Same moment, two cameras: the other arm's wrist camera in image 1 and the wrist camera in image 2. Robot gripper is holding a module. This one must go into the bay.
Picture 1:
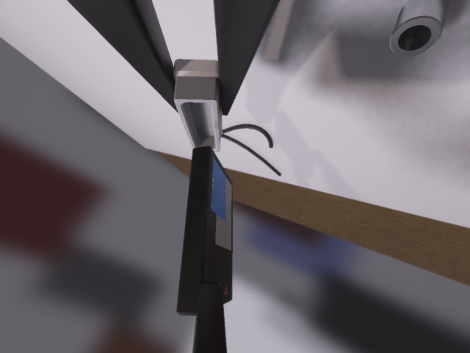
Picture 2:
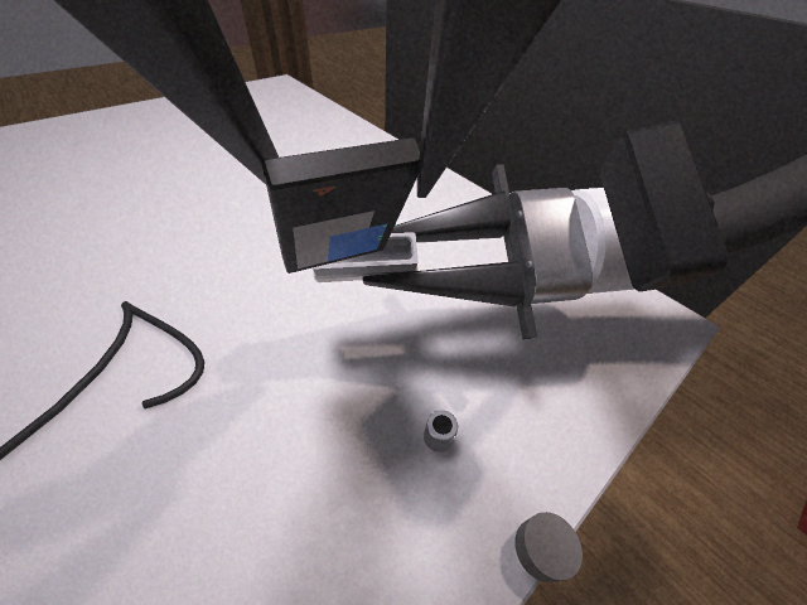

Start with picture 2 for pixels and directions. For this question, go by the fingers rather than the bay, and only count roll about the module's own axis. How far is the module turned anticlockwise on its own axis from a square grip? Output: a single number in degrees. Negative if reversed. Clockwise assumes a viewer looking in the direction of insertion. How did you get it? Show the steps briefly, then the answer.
Across its leading end, its midline runs from [286, 264] to [379, 242]
Square in the fingers, that would run from [284, 247] to [382, 257]
So it's rolled about 21° anticlockwise
=> +21

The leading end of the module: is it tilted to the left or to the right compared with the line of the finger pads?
left

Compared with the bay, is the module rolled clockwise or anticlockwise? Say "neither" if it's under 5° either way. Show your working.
Across its leading end, its midline runs from [286, 264] to [379, 242]
Matched to the bay, that would run from [284, 252] to [382, 253]
So it's rolled about 15° anticlockwise
=> anticlockwise

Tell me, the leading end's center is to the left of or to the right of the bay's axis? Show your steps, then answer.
Leading end at [334, 252], bay at [364, 250]
Gap along the axis ≈ 17.9 mm
Pushed straight in, it lands at [338, 264]
Its miss has a component of 28.6 px to the left
Scale that way ≈ 1.68 px/mm
Offset = 28.6 / 1.68 = 17.0 mm
=> left

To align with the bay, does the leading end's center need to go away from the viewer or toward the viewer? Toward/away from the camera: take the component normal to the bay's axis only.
away
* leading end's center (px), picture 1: [215, 167]
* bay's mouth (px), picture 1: [202, 131]
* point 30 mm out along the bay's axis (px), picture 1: [200, 178]
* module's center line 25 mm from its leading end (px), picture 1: [214, 203]
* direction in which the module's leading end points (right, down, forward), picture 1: [0.00, -0.90, 0.43]
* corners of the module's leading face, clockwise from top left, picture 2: [284, 256], [377, 235], [382, 249], [288, 272]
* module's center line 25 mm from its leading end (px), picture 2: [337, 232]
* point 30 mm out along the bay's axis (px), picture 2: [363, 228]
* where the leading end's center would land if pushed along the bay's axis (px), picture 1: [216, 143]

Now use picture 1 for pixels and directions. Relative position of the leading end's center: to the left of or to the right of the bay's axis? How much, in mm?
9.5 mm right
